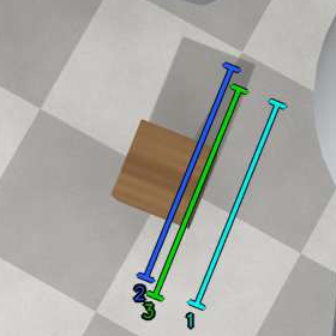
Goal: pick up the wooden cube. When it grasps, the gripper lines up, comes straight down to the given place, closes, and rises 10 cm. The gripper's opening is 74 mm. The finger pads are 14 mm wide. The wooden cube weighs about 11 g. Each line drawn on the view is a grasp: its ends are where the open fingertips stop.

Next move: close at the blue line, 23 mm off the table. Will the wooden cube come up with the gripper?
Yes
